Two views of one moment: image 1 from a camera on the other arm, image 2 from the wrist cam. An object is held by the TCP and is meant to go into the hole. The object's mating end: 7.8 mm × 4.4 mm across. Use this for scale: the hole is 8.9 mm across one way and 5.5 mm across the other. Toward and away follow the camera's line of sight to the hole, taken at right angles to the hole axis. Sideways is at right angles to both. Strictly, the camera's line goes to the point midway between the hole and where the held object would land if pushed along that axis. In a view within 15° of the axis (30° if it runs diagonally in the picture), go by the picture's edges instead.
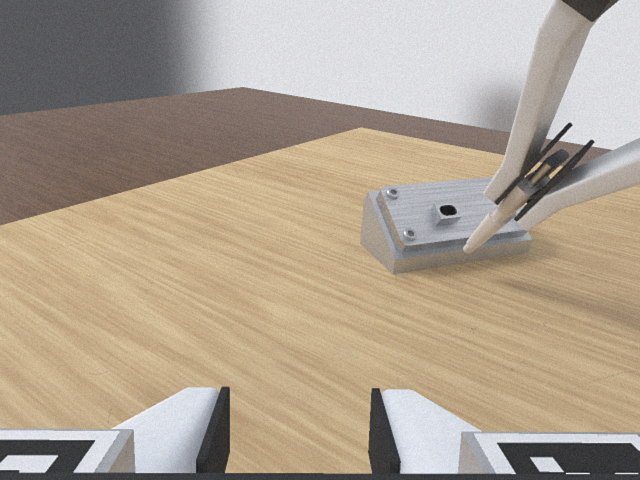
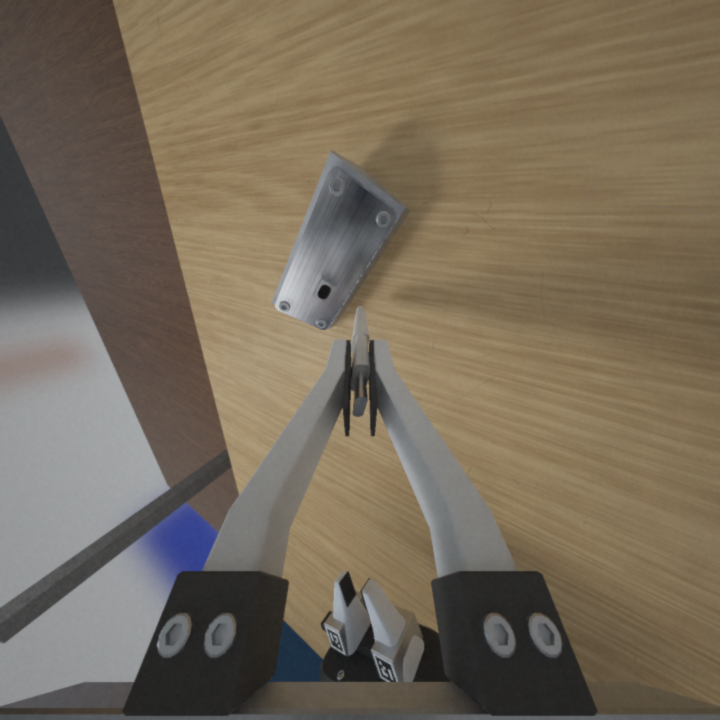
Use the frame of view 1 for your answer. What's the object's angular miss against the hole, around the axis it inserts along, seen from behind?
22 degrees counterclockwise
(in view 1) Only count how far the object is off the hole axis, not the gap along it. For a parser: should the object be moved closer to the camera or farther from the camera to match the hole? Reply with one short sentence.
It should be moved farther from the camera.
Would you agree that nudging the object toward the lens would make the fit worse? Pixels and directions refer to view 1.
Yes
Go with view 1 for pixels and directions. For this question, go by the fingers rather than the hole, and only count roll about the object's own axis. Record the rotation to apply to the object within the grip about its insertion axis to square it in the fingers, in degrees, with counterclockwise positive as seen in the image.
+9°
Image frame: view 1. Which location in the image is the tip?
(469, 248)
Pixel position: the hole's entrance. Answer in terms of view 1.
(448, 210)
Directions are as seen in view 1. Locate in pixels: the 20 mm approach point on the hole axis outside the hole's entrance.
(467, 186)
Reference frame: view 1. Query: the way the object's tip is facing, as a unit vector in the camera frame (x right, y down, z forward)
[-0.26, 0.51, 0.82]
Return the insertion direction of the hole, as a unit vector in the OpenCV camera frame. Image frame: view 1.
[-0.26, 0.51, 0.82]
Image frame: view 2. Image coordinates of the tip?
(359, 311)
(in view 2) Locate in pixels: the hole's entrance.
(324, 292)
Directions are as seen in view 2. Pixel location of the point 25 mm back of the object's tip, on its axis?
(359, 337)
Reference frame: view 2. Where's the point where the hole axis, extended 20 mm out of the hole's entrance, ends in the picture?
(320, 311)
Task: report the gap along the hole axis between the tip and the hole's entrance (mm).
1.5
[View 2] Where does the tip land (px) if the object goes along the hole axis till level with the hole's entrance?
(359, 309)
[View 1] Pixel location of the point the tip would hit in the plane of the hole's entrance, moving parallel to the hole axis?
(467, 249)
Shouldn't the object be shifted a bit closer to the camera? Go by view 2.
Yes
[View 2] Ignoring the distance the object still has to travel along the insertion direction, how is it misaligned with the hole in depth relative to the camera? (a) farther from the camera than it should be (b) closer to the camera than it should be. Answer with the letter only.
a
